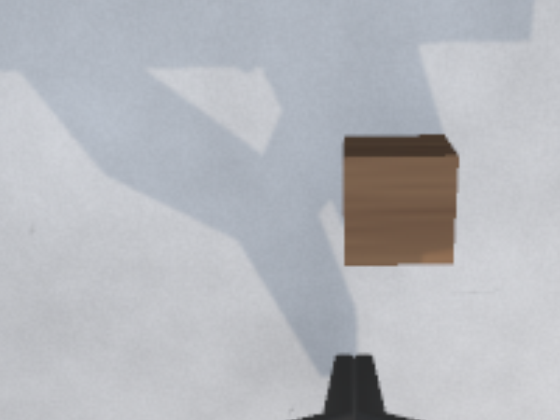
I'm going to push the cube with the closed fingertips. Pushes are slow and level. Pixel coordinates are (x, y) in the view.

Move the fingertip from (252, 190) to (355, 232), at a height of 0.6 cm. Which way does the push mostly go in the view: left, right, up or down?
right

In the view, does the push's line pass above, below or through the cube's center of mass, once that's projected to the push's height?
Below it

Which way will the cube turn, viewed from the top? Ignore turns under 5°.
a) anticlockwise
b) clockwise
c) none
a
